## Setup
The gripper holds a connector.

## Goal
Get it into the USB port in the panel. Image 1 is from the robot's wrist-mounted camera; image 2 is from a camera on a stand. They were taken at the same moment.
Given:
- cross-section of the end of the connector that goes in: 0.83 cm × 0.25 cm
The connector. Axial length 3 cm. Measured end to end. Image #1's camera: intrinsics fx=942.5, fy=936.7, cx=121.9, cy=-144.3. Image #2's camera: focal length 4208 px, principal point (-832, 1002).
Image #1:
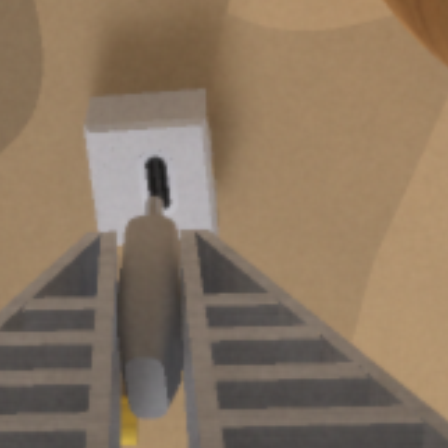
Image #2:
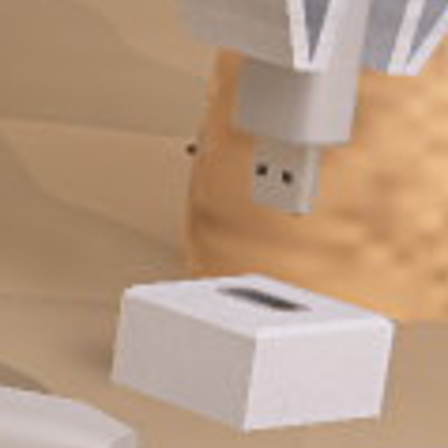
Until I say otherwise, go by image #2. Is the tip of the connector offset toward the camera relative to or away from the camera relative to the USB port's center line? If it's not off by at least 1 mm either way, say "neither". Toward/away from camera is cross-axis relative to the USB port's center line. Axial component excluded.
neither

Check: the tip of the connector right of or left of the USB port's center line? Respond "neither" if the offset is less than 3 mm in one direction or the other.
neither

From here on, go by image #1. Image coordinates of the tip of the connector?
(156, 222)

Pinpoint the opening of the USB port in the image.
(158, 183)

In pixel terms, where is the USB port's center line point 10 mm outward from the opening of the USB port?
(155, 224)

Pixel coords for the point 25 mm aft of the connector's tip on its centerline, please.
(148, 356)

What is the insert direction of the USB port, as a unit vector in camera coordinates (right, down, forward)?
[0.07, -0.22, 0.97]

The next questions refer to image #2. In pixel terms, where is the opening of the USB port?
(263, 299)

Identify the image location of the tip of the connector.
(279, 207)

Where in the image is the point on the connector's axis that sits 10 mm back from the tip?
(294, 104)

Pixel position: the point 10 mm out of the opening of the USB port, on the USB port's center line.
(278, 198)

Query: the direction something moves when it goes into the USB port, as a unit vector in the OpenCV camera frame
[-0.05, 0.92, 0.39]

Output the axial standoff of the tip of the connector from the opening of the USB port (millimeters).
9.2 mm

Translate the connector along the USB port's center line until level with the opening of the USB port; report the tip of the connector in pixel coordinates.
(265, 299)

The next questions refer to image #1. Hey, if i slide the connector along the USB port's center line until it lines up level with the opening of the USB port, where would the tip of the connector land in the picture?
(158, 184)
